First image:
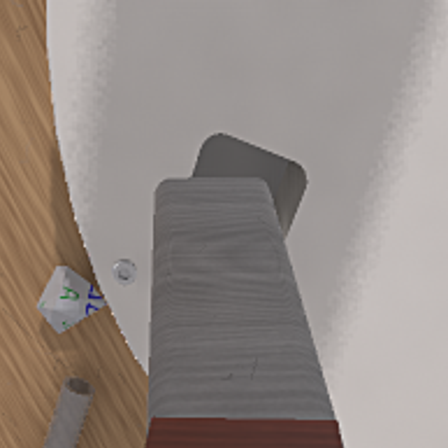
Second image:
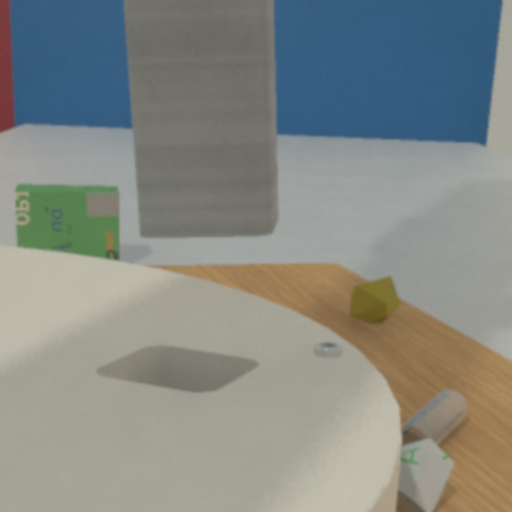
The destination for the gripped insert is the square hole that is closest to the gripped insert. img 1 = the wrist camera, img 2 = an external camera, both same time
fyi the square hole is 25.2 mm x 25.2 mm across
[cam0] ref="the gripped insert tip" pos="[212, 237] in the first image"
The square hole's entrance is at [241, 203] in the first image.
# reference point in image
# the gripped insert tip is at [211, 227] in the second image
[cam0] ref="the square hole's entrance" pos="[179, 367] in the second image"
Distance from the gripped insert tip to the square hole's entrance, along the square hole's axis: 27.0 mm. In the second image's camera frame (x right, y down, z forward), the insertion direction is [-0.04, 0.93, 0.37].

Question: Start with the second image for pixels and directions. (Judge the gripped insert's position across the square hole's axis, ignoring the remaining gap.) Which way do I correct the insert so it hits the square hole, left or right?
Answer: left
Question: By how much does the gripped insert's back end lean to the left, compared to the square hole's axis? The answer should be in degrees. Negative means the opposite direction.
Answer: 4.0
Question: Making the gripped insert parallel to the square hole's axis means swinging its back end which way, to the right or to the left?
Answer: right
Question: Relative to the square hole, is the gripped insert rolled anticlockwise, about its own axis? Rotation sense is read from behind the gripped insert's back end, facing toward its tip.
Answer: yes
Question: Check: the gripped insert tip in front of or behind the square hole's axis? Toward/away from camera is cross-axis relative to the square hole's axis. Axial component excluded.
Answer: in front
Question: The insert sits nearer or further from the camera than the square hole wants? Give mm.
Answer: Nearer, 2.8 mm.
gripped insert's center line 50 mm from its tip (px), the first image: [226, 352]
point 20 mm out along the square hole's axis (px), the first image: [241, 235]
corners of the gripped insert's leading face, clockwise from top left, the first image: [153, 178], [271, 176], [267, 290], [159, 292]
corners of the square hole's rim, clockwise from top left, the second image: [86, 373], [153, 343], [266, 361], [209, 395]
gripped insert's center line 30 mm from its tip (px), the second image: [203, 46]
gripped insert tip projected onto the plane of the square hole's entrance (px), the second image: [208, 372]
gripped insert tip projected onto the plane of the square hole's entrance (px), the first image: [216, 194]
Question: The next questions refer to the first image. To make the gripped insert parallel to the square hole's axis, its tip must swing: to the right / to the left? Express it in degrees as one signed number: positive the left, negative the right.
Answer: -4.0
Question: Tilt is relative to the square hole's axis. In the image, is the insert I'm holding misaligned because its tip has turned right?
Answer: No
